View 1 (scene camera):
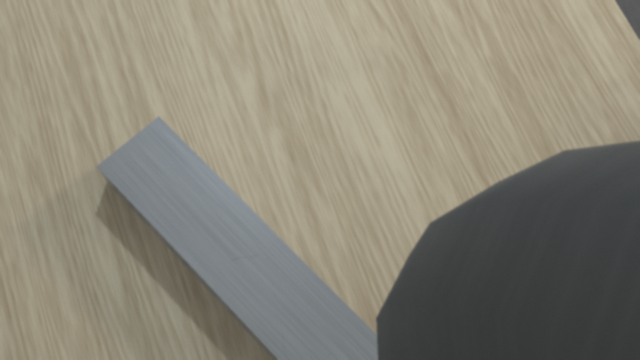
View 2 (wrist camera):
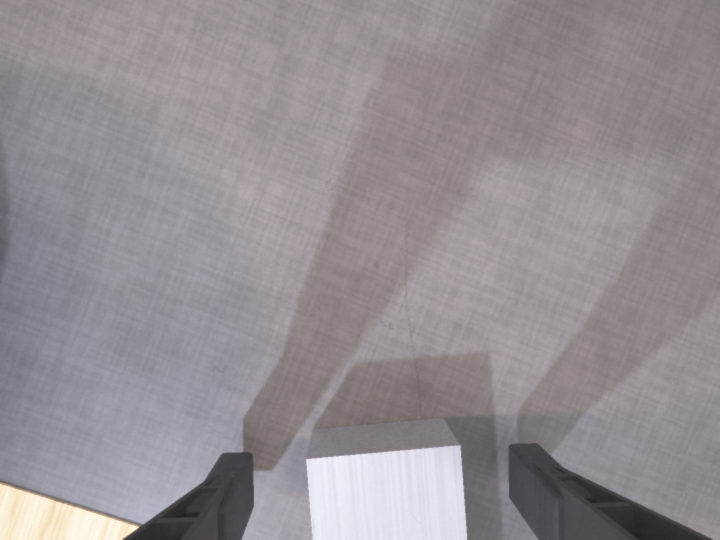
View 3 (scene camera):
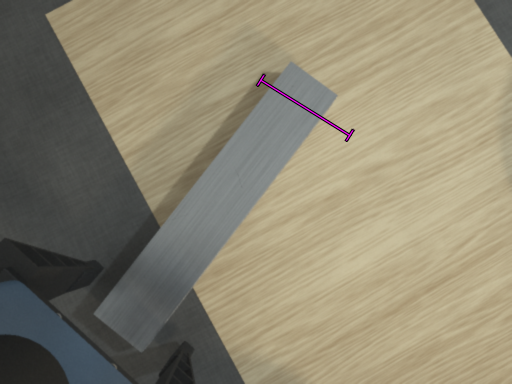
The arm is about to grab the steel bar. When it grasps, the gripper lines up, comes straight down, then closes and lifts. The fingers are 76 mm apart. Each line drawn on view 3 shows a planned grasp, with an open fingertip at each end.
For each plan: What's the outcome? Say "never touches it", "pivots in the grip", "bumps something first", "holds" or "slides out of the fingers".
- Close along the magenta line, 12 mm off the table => pivots in the grip
